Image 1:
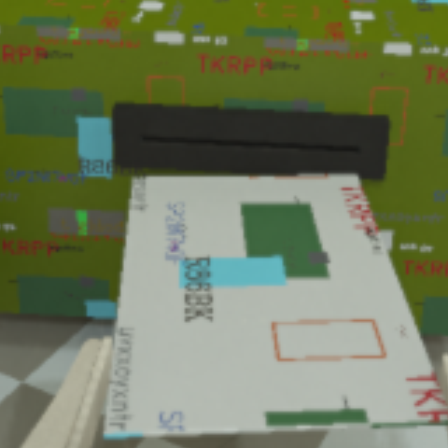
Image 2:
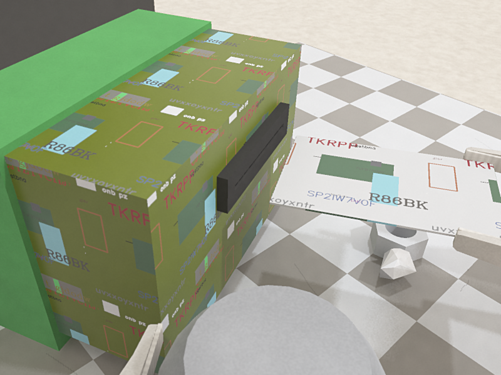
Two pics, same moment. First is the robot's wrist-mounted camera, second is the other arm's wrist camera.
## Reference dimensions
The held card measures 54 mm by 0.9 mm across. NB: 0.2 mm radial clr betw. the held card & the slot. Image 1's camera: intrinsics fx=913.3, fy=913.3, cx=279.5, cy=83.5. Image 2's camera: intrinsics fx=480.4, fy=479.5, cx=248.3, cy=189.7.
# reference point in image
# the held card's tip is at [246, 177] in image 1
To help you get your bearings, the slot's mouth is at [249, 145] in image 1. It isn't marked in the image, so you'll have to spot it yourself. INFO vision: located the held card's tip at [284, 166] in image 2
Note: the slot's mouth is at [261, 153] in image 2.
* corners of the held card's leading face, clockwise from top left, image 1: [139, 176], [351, 174], [350, 178], [139, 180]
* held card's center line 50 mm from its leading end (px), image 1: [263, 296]
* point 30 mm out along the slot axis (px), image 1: [242, 205]
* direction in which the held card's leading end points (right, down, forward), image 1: [-0.10, -0.36, 0.93]
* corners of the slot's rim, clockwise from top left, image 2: [282, 125], [282, 127], [236, 186], [237, 184]
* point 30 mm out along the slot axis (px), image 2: [330, 170]
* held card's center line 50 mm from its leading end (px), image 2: [405, 185]
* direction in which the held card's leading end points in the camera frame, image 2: [-0.96, -0.17, 0.21]
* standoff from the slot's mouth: 10.5 mm
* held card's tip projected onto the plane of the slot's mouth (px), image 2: [261, 160]
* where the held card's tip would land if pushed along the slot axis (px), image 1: [249, 157]
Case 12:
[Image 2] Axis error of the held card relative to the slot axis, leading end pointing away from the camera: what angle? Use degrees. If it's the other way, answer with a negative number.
-5
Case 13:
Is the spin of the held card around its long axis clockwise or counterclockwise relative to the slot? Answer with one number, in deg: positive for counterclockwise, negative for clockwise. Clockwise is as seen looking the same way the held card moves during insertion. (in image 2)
0
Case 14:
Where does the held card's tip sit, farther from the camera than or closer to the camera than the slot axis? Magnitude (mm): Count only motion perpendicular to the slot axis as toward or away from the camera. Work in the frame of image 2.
farther, 1.8 mm
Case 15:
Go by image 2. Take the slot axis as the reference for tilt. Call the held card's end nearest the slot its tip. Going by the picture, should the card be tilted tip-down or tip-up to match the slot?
tip-up
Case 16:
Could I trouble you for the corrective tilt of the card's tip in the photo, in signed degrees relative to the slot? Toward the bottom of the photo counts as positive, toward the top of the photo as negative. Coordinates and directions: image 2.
-5°
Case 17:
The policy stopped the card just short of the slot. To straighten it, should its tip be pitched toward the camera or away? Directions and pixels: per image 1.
Its tip should be pitched toward the camera.
